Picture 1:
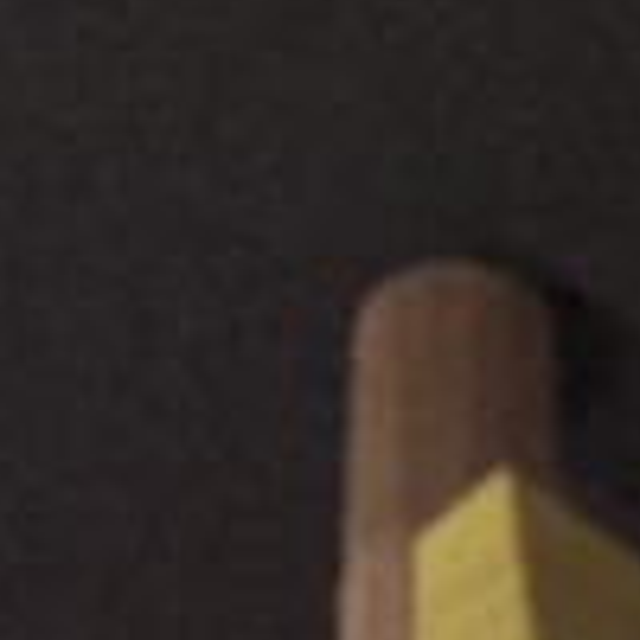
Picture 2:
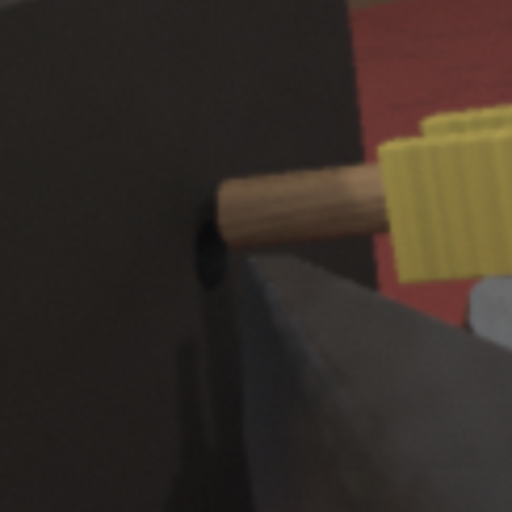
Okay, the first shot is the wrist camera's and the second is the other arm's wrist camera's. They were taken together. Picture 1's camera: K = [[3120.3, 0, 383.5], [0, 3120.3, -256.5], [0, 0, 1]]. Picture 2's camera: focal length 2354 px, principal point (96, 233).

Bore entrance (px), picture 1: (528, 354)
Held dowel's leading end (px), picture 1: (454, 340)
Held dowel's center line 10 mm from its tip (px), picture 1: (453, 479)
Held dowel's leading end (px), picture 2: (231, 214)
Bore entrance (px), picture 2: (210, 255)
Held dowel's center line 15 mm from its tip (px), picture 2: (333, 203)
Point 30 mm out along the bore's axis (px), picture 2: (412, 255)
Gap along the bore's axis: 3.4 mm
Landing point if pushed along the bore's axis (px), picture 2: (209, 215)
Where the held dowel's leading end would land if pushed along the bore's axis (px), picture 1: (455, 290)

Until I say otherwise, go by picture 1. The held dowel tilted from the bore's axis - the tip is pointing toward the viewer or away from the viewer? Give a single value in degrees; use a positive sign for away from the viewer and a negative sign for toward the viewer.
7

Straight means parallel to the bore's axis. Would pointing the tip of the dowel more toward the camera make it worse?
No

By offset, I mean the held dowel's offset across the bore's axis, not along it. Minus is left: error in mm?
-3.6 mm

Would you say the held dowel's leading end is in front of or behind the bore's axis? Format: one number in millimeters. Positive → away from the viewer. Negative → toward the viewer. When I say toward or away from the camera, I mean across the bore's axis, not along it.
-4.4

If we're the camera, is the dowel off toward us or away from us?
toward us

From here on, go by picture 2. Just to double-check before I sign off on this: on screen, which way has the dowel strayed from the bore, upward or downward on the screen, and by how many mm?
Upward, 5.7 mm

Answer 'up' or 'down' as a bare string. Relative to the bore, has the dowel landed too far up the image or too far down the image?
up
